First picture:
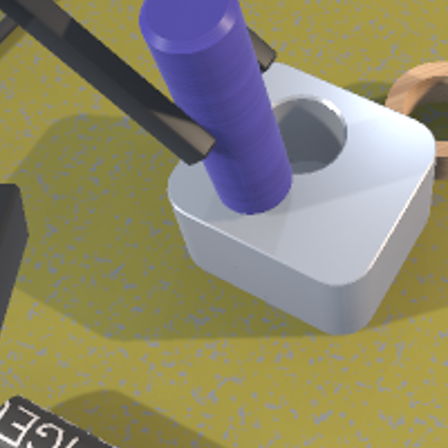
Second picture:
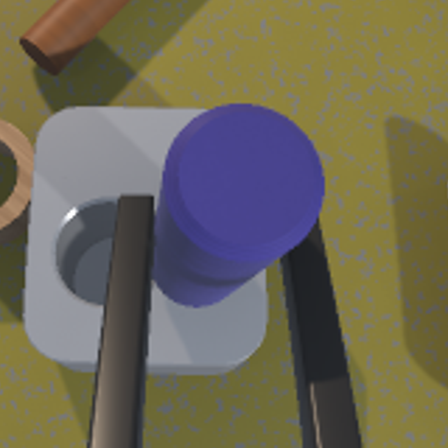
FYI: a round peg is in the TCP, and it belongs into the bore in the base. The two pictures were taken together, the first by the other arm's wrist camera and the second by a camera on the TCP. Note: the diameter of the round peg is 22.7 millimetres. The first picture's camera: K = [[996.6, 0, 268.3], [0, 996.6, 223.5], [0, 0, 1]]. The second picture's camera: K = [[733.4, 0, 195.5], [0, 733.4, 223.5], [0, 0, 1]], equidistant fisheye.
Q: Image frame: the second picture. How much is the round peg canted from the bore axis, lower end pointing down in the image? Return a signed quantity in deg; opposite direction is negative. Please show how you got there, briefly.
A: Lower end at [195, 261]
50 mm back along its center line: [220, 221]
If it were straight, that would be at [204, 202]
The difference has a component of 18.6 px down in the image
At about 5.44 px/mm, that's 18.6 / 5.44 = 3.4 mm
Its tail end leans asin(3.4 / 50) = 4° that way, so its lower end points up in the image
=> -4
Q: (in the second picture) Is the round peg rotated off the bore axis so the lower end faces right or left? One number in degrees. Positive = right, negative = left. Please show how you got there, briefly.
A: Lower end at [195, 261]
50 mm back along its center line: [220, 221]
If it were straight, that would be at [204, 202]
The difference has a component of 15.2 px right
At about 5.65 px/mm, that's 15.2 / 5.65 = 2.7 mm
Its tail end leans asin(2.7 / 50) = 3° that way, so its lower end points left
=> -3
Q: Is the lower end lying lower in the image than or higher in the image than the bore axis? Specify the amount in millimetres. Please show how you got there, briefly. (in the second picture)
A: Lower end at [195, 261], bore at [107, 252]
Gap along the axis ≈ 2.1 mm
Pushed straight in, it lands at [195, 263]
Its miss has a component of 10.7 px down in the image
Scale that way ≈ 3.97 px/mm
Offset = 10.7 / 3.97 = 2.7 mm
=> 2.7 mm lower
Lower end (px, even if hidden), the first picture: [255, 182]
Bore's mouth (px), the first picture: [300, 133]
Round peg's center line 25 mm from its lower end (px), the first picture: [237, 138]
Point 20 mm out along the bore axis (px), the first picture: [295, 95]
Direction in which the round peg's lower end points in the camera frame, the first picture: [0.17, 0.44, 0.88]
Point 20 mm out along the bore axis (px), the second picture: [99, 231]
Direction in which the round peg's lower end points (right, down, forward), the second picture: [-0.09, 0.19, 0.98]
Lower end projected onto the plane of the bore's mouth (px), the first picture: [256, 186]
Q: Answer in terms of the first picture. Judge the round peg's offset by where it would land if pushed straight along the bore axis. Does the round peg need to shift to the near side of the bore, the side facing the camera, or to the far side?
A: far
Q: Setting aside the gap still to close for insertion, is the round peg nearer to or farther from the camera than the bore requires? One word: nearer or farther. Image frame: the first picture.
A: nearer
